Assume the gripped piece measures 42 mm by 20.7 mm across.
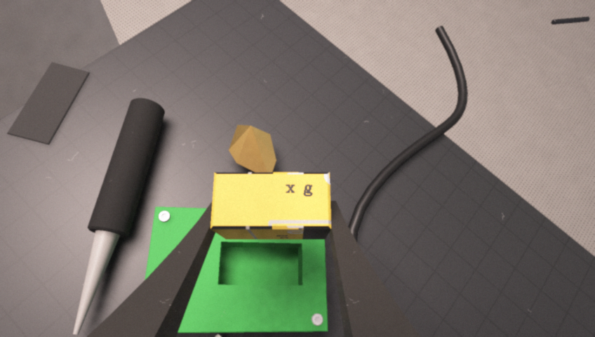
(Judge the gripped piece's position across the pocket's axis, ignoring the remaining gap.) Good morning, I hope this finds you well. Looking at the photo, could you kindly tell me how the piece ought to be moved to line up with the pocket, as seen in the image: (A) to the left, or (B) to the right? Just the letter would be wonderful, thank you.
A
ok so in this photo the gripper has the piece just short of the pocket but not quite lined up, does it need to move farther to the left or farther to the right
farther to the left
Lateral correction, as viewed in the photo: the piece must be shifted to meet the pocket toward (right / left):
Left
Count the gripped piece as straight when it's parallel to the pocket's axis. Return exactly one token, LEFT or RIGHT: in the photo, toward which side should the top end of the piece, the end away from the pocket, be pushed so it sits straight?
RIGHT
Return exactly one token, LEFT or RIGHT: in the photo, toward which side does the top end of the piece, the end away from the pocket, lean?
LEFT
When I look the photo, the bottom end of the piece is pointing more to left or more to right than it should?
right
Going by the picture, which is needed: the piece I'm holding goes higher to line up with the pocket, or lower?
lower
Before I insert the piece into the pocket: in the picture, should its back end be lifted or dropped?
Lifted
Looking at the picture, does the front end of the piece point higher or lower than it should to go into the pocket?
higher
